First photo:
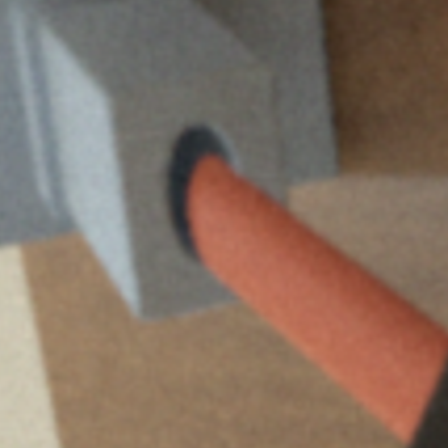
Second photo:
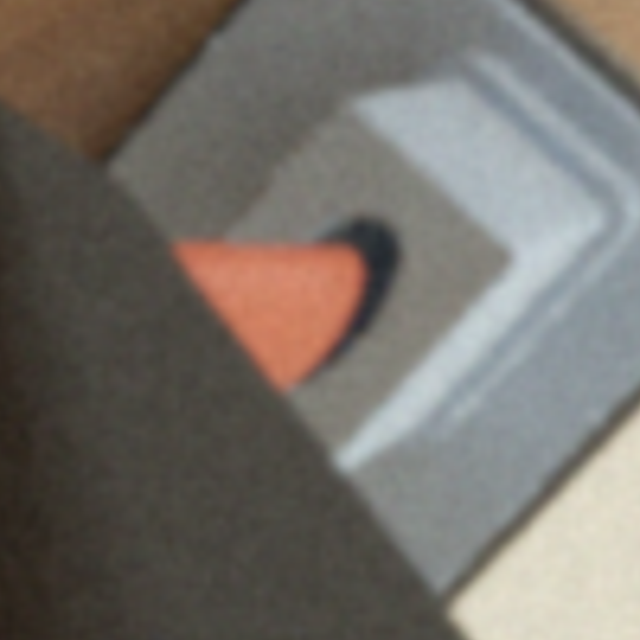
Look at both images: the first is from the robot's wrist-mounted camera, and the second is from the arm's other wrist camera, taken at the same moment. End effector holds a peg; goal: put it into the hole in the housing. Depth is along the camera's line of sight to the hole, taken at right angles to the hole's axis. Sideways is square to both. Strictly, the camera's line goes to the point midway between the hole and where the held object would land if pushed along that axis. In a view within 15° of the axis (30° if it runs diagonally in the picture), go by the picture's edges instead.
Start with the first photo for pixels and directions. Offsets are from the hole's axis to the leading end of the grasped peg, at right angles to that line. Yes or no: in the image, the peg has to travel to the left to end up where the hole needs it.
No
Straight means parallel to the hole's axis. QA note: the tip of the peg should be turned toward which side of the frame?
Right
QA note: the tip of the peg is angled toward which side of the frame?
Left
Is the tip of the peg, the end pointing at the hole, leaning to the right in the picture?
No
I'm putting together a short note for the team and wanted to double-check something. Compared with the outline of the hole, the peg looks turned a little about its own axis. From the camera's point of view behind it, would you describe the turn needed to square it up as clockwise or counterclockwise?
Clockwise
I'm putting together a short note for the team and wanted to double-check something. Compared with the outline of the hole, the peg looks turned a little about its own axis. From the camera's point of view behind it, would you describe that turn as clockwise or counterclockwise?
Counterclockwise
